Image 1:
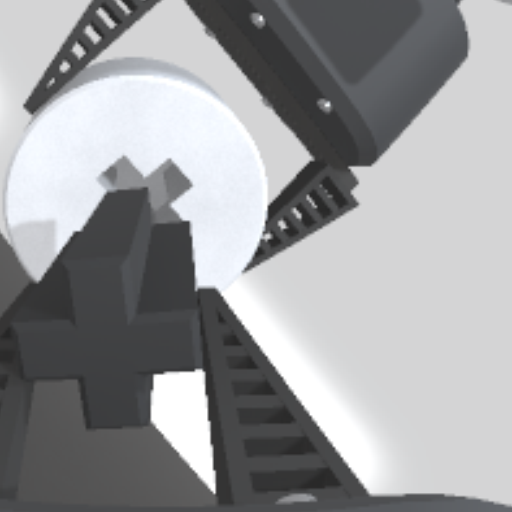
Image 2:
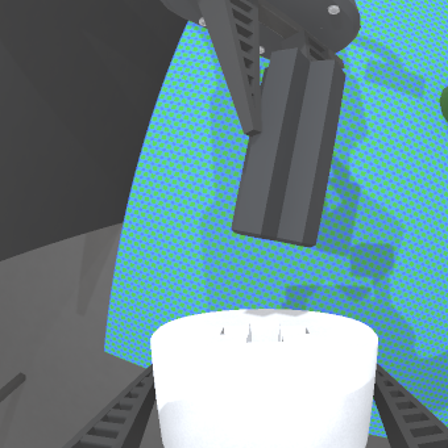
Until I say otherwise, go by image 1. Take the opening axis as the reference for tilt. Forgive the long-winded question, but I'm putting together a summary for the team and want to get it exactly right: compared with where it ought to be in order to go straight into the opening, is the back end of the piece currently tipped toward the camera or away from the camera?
Toward
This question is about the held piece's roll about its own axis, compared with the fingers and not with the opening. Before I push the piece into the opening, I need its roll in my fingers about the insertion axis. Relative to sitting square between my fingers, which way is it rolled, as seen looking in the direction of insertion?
Counterclockwise
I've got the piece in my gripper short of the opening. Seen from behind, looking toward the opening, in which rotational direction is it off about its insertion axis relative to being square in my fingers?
Counter-clockwise
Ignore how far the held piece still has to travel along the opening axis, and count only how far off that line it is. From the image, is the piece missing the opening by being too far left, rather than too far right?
Yes
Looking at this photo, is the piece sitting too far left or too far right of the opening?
It's sitting too far left.
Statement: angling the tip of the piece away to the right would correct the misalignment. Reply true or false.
false
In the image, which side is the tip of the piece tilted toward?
Right
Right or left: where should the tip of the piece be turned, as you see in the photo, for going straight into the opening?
left
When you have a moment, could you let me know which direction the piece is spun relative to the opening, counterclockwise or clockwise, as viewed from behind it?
Clockwise
